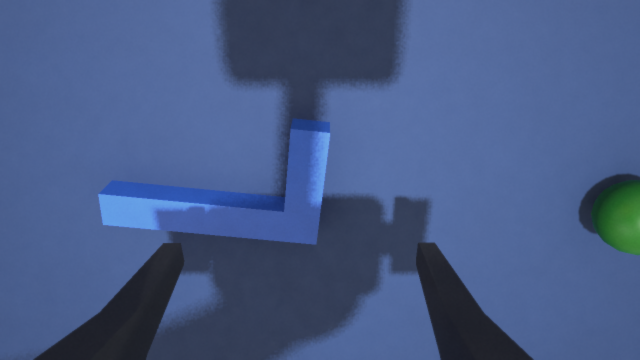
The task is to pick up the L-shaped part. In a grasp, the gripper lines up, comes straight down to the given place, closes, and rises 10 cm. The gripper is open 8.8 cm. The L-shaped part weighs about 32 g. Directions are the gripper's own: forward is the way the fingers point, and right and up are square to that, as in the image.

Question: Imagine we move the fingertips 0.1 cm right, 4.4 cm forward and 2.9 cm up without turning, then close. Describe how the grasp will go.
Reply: It's held firmly, and lifts cleanly.

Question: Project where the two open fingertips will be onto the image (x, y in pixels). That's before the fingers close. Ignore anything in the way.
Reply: [204, 136] and [405, 135]

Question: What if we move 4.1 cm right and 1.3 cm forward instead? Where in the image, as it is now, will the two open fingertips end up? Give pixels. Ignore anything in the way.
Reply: [292, 231] and [511, 231]

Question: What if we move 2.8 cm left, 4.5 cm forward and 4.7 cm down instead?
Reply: [170, 271] and [337, 271]

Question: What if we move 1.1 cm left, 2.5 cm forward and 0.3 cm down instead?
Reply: [175, 223] and [378, 222]

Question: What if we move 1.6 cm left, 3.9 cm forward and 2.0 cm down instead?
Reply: [181, 236] and [364, 235]

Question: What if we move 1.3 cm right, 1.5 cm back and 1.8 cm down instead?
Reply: [212, 318] and [455, 318]

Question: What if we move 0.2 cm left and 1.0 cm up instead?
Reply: [172, 229] and [413, 229]

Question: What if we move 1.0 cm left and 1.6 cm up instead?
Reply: [148, 216] and [393, 215]
